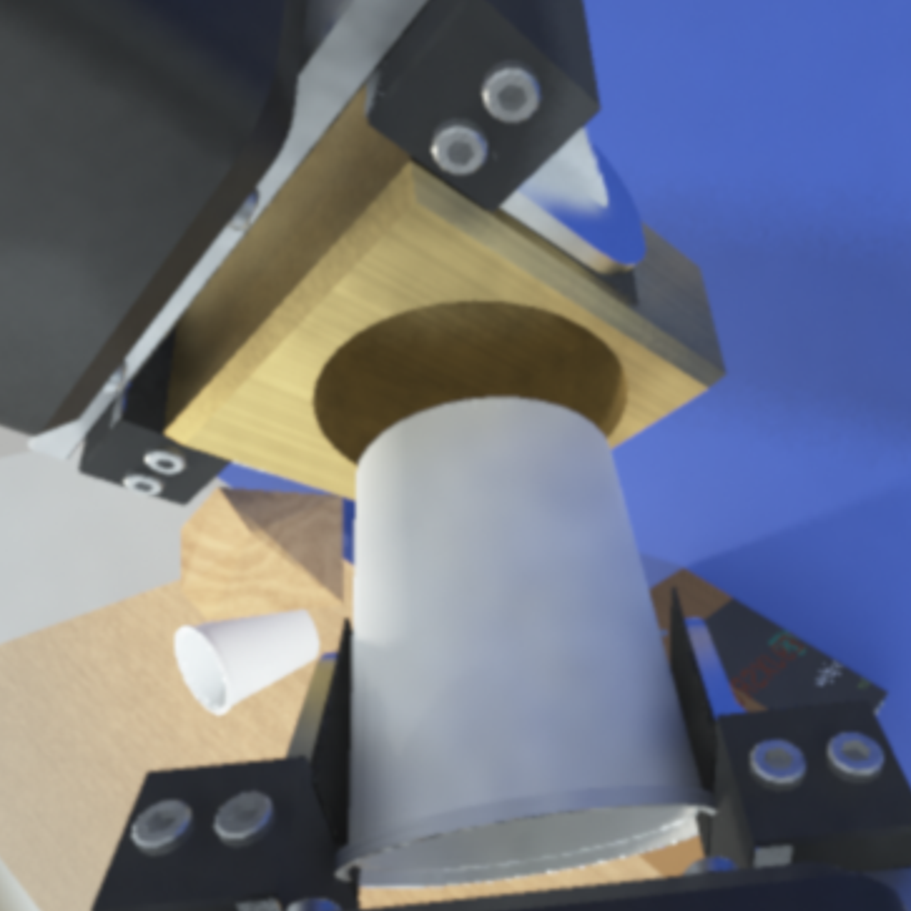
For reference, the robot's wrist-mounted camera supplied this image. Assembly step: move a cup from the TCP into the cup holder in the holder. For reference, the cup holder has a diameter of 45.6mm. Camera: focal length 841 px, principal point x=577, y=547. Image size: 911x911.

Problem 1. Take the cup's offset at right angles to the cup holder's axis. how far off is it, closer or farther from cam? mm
farther, 9 mm
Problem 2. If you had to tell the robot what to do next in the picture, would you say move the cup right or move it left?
I'd say move it left.
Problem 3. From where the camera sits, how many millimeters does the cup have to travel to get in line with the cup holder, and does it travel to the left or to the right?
1 mm, to the left
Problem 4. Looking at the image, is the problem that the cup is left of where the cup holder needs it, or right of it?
It's right of it.
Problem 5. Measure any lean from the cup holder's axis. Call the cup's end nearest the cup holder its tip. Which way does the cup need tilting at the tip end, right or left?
Right
